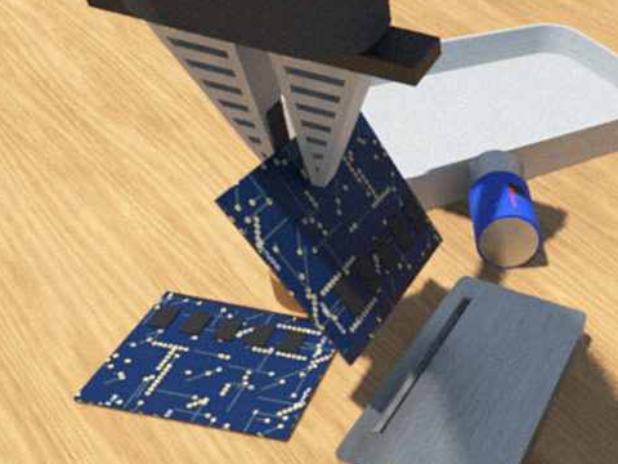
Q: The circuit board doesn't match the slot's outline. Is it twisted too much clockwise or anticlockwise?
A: anticlockwise
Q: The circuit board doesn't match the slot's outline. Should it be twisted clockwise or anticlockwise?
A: clockwise
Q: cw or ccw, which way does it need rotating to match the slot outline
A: cw
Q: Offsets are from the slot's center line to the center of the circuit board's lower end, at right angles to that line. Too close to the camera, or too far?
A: Too far.
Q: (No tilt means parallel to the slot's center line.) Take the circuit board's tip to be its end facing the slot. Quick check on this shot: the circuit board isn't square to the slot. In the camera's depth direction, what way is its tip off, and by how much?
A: Toward the camera, 17.6°
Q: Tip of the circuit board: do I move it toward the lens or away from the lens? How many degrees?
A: Away from the lens, 17.6°
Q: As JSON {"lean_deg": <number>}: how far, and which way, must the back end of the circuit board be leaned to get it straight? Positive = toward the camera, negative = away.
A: {"lean_deg": 17.6}
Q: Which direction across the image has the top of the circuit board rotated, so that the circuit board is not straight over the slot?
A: Left
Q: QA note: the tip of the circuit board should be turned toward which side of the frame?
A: Left
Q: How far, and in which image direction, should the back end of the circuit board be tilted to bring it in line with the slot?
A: 30.3° to the right
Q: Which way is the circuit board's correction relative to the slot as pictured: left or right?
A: Right
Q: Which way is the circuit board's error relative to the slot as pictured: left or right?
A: Left
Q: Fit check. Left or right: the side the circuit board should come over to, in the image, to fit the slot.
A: Right
